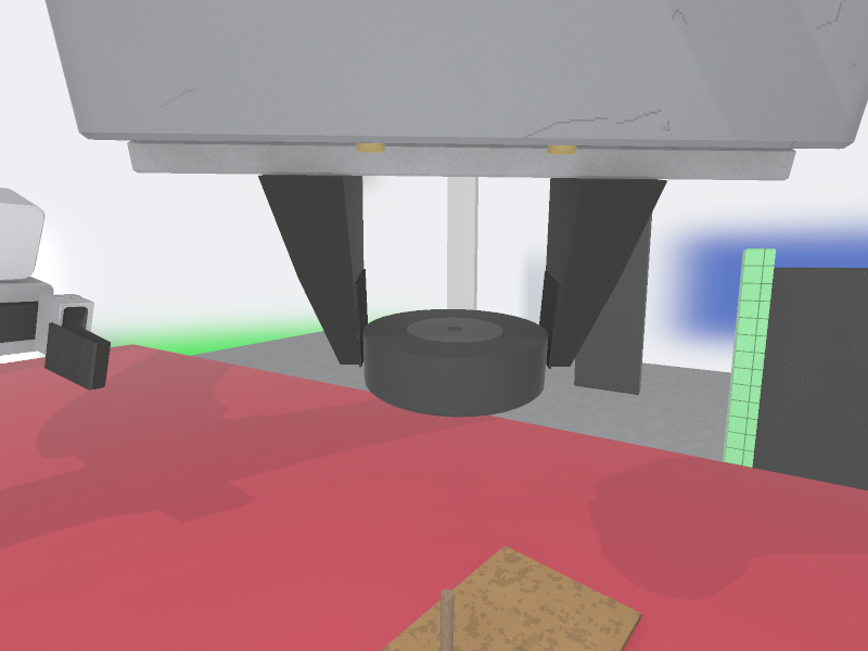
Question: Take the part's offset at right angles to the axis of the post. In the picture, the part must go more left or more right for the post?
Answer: More left
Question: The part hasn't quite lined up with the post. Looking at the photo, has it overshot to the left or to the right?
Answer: It has overshot to the right.
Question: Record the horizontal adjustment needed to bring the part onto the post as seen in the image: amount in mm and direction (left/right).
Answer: 1.5 mm left
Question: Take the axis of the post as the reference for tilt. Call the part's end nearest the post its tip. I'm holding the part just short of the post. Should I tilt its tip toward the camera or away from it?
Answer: Toward the camera.
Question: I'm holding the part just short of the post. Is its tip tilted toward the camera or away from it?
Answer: Away from the camera.
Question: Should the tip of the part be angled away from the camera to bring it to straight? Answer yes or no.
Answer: no
